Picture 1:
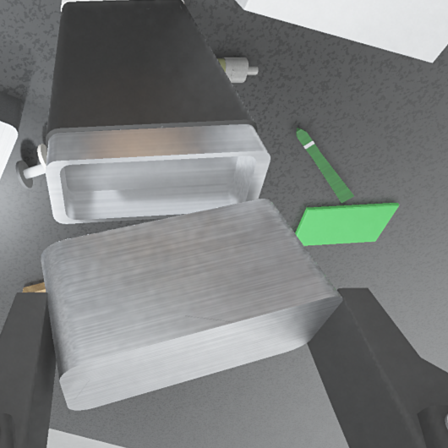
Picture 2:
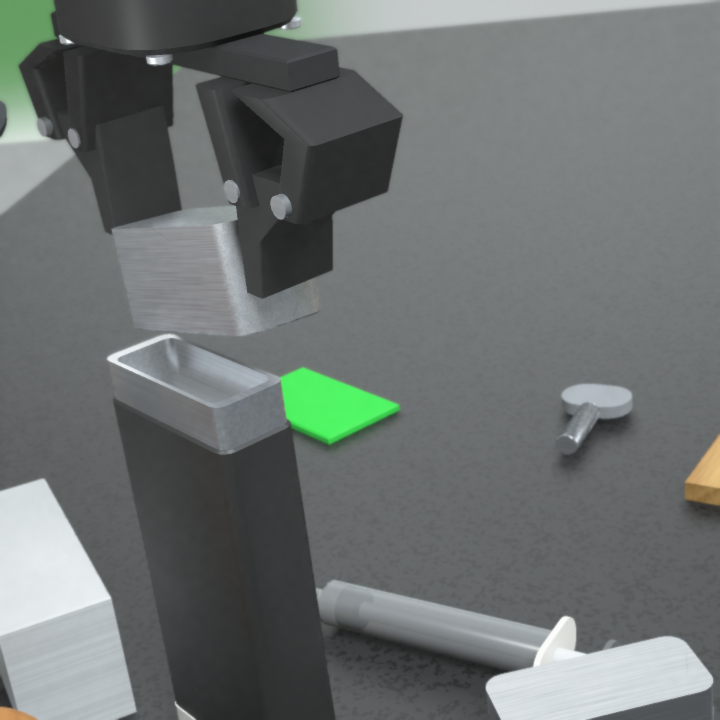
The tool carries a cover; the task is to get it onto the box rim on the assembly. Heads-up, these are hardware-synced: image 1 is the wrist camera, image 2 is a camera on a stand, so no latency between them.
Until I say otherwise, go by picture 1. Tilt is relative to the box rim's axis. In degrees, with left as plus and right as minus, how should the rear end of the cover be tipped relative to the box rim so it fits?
+10°
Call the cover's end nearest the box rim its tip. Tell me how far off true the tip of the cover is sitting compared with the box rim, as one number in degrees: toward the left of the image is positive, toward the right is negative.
10°
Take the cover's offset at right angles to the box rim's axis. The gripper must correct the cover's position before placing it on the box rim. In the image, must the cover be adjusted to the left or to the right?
To the right
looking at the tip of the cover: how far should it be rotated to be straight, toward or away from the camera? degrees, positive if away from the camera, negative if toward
+5°
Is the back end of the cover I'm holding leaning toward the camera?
No.
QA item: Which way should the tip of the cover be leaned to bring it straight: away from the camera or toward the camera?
The tip should be leaned 5° away from the camera.
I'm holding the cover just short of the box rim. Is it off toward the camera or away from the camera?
It's off away from the camera.
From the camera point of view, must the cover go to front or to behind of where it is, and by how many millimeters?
To front, 11 mm
